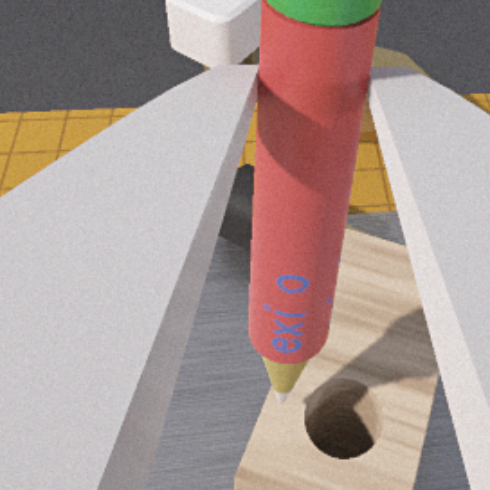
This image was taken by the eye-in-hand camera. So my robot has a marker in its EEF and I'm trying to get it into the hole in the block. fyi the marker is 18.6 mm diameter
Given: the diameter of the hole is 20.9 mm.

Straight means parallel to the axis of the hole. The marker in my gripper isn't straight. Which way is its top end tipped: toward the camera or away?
Away from the camera.
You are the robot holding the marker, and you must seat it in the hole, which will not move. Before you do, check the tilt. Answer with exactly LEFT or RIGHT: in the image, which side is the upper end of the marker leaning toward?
RIGHT
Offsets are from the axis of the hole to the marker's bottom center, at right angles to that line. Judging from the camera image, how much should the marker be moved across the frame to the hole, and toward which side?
16.5 mm toward the right
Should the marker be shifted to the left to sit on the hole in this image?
No
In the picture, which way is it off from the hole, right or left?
left
